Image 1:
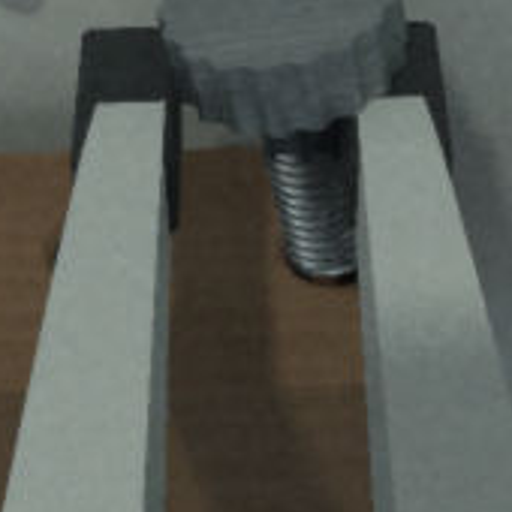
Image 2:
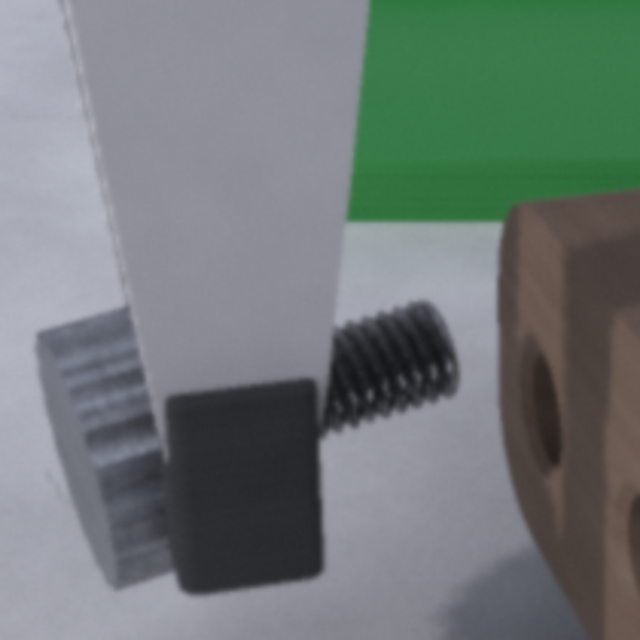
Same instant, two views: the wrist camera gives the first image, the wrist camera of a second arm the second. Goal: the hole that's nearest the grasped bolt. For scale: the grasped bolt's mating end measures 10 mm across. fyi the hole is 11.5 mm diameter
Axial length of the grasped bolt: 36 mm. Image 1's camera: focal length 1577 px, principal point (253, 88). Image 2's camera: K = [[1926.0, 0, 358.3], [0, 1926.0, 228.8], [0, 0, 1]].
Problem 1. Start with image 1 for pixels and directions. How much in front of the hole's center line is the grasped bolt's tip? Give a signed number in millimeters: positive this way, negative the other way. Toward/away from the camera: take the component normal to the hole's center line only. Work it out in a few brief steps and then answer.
Image 1: tip at (330, 246), hole at (330, 243)
Image 2: tip at (439, 347), hole at (540, 410)
Let g be the gap along the axis, d the offset away from image 1's camera, and s the offset to the right in image 1
s ≈ 0.0 mm
In image 1 it looks -0.3 mm out along the axis: 0.63 g + 0.78 d = -0.3
In image 2 it looks 8.6 mm out along the axis: 0.96 g + 0.15 d + 0.22 s = 8.6
Solving: g = 10.3 mm, d = -8.7 mm
Final answer: +8.7
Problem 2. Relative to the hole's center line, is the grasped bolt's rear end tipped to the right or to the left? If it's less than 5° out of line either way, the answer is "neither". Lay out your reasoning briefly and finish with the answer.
Tip at (330, 246)
30 mm back along its center line: (286, 37)
If it were straight, that would be at (335, 54)
The difference has a component of 50.3 px to the left
At about 10.11 px/mm, that's 50.3 / 10.11 = 5.0 mm
Its rear end leans asin(5.0 / 30) = 10° that way, so its tip points to the right
Final answer: Left
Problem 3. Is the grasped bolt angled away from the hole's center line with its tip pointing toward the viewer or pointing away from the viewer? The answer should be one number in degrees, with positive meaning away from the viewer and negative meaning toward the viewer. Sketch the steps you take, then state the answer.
If it were straight, the grasped bolt would be seen about 39° from end-on
It's seen about 45° from end-on
Its rear end leans 45 - 39 = 6° away from the viewer, so its tip points toward the viewer
Final answer: -6
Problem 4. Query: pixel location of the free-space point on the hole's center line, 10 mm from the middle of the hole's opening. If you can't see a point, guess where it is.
(332, 189)
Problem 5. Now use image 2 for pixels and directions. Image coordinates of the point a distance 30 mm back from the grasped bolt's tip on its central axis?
(135, 442)
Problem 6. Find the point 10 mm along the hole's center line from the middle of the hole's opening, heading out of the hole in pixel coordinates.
(440, 424)
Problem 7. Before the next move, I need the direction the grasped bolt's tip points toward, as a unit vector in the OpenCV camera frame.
[0.92, -0.27, 0.29]
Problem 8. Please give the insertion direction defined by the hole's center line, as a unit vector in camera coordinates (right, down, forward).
[0.98, -0.11, 0.19]
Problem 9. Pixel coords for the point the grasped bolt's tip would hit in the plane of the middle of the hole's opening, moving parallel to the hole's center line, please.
(542, 334)
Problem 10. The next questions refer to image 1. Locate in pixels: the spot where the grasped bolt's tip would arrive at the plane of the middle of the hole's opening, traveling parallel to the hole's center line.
(328, 301)
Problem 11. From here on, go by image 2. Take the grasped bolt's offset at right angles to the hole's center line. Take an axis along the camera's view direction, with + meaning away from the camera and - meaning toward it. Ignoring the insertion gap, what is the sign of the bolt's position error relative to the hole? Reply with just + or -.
-
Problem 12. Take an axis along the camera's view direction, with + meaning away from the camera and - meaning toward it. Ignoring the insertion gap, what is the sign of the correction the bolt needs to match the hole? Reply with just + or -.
+
